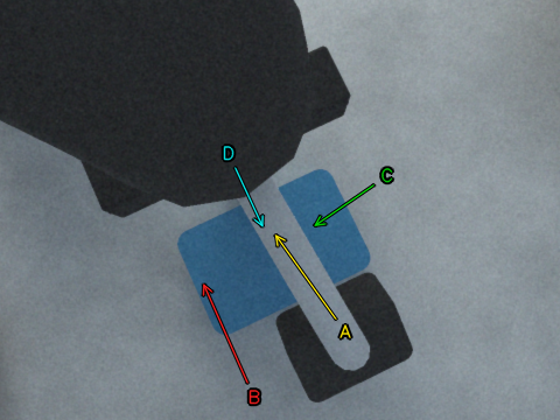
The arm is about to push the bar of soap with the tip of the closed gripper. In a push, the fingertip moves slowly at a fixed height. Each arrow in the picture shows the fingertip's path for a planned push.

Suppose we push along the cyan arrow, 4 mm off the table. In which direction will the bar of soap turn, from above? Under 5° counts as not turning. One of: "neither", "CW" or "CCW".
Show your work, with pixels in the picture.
The push goes from (235, 167) to (262, 225).
In the picture, it goes mostly down.
The center of mass is at (274, 251).
The push's line passes through the center of mass.
Pushing down, through the center of mass, slides it with almost no turn.
Answer: neither
